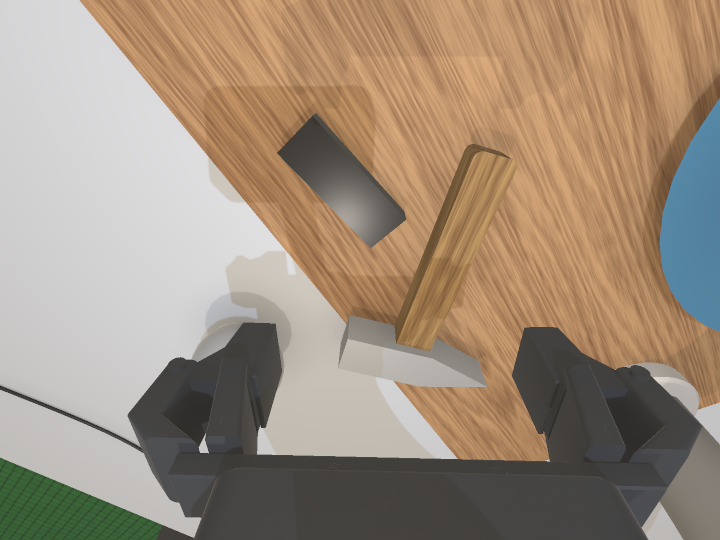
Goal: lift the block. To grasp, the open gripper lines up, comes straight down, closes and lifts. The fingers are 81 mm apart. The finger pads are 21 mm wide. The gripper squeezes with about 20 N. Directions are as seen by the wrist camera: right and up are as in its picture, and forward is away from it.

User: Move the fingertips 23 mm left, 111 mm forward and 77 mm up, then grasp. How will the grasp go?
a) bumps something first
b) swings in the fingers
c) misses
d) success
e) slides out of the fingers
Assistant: c
